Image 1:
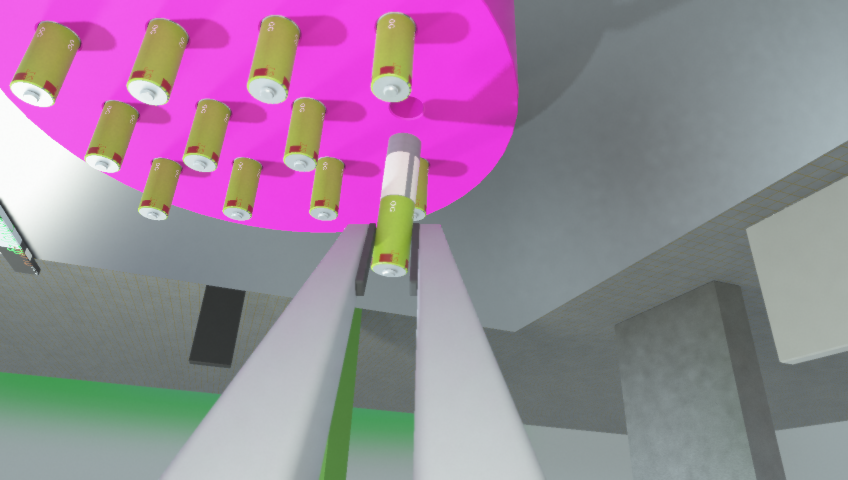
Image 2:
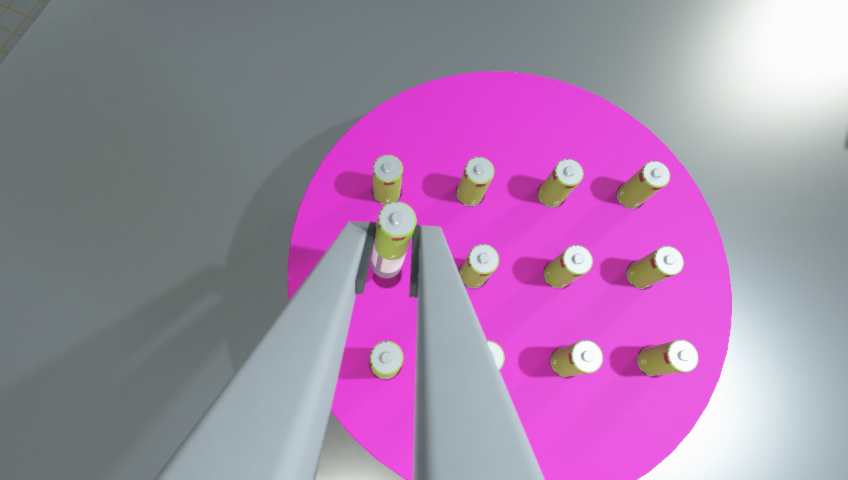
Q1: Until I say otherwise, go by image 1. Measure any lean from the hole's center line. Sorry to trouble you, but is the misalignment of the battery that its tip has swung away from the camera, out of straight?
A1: No
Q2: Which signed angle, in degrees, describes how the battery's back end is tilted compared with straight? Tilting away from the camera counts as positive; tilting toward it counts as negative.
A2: +2°
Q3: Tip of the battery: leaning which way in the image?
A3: Right
